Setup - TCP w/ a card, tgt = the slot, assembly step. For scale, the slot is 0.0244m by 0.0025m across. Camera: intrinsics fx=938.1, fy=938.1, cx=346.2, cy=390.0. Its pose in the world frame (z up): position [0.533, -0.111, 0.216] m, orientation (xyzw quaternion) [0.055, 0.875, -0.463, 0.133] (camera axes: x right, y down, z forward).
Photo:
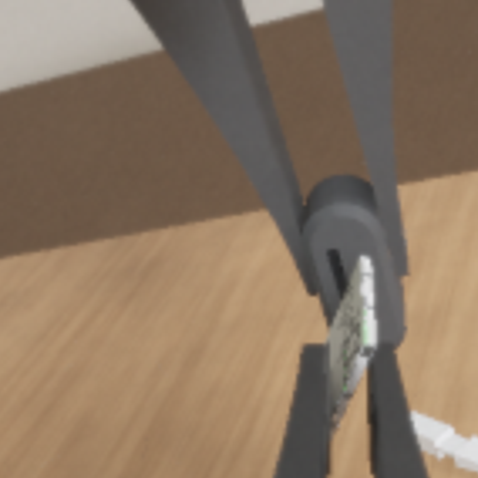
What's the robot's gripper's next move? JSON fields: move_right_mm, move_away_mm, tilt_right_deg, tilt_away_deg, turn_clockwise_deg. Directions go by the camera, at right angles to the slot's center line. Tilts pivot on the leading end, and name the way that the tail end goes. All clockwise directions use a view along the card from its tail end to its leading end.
{"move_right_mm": 0.0, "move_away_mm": 0.1, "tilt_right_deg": -1, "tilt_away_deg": 0, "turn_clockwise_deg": -34}
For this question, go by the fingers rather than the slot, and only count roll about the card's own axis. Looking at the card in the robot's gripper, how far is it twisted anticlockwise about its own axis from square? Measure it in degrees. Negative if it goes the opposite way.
-20.7
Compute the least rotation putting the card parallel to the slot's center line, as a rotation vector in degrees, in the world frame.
[0, 0, -1]
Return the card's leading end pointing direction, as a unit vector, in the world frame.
[0.03, -1.00, 0.05]
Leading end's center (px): [345, 303]
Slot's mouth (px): [346, 298]
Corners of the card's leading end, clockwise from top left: [360, 254], [370, 257], [331, 349], [322, 346]
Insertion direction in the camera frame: [0.01, -0.60, 0.80]
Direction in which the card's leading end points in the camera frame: [-0.01, -0.60, 0.80]
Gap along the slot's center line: 2.2 mm
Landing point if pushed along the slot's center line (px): [346, 298]
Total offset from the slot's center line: 0.1 mm
